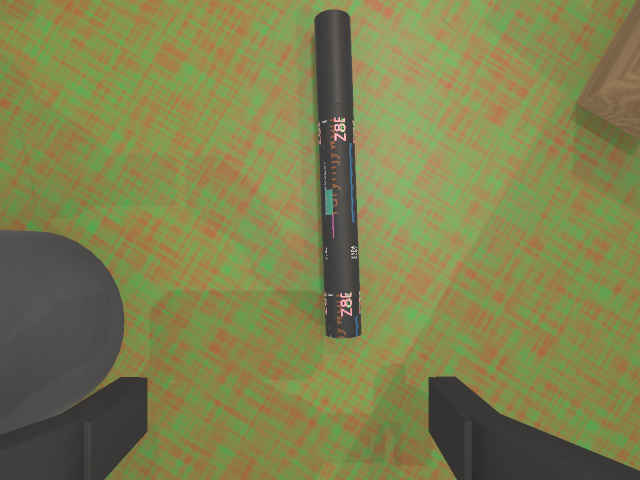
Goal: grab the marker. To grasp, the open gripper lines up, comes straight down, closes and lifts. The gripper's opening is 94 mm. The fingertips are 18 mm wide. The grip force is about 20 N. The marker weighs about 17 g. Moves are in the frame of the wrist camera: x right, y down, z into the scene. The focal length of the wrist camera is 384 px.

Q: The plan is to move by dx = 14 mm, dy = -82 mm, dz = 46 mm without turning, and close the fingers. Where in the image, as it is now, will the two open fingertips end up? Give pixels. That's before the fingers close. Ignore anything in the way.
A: [224, 179] and [430, 179]

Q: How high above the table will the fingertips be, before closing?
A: 5 mm

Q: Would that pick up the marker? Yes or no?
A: Yes

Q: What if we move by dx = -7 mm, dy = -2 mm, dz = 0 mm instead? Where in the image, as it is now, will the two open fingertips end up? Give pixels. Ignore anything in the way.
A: [125, 397] and [405, 397]

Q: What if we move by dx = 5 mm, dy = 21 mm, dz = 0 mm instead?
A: [162, 466] and [441, 466]
